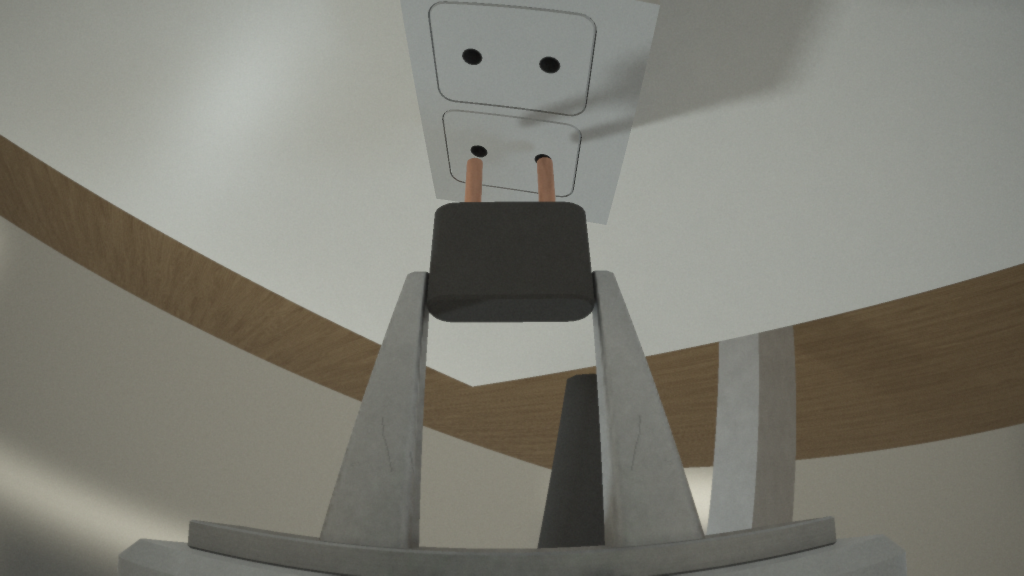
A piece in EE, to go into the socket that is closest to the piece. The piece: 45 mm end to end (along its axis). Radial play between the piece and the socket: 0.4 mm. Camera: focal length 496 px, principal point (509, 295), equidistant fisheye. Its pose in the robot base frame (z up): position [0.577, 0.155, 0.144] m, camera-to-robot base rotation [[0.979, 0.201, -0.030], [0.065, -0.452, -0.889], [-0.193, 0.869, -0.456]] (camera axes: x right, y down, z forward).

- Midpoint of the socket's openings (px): (510, 155)
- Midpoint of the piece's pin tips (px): (509, 161)
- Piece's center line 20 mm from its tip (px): (510, 220)
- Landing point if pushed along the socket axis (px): (515, 142)

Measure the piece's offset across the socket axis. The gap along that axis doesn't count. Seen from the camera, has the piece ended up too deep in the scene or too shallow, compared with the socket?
Too shallow

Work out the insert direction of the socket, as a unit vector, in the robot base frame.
[0.00, 0.00, -1.00]

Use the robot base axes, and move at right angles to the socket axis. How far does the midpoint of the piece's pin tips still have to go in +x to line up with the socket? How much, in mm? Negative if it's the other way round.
-0.8

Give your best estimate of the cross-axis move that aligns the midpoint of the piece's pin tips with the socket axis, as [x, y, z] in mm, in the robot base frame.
[-0.8, -5.7, 0.0]

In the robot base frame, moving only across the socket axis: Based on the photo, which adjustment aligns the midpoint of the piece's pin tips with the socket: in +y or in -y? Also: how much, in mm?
-y, 5.7 mm

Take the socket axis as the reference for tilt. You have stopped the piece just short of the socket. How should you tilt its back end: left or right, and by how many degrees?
Left, 11.2°

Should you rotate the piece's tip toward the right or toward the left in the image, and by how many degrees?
Toward the right, 11.2°
